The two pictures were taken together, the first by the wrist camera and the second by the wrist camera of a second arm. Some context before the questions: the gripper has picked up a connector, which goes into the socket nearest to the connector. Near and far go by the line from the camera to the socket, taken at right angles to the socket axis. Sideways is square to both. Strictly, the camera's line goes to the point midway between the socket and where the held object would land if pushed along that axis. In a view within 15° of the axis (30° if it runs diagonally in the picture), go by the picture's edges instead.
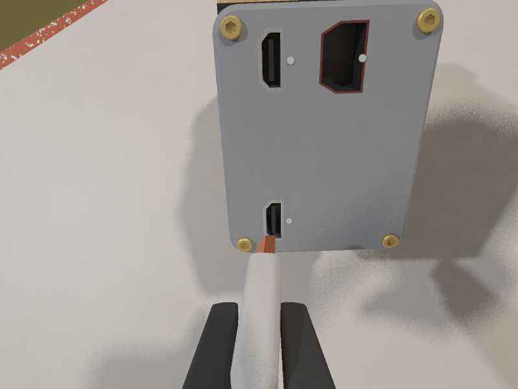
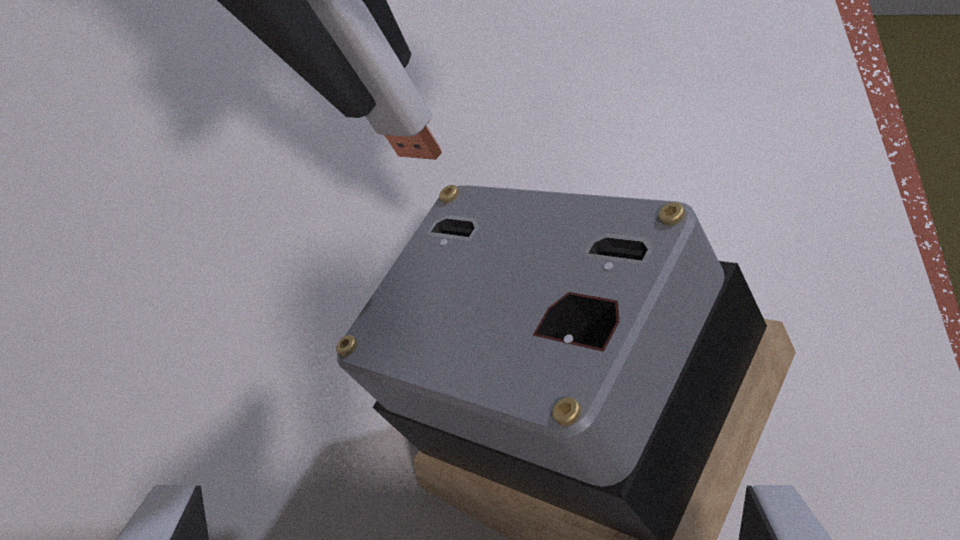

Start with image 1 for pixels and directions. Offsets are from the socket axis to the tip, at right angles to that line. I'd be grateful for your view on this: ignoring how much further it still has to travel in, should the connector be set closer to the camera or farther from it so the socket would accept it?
farther
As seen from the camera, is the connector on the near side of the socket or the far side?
near
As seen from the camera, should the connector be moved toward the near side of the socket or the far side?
far
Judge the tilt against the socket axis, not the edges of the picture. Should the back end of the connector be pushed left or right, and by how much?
Right, 4°
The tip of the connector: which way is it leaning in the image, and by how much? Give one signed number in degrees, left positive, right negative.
-4°
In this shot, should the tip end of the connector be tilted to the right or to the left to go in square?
It should be tilted to the left.
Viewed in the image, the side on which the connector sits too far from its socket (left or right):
Left
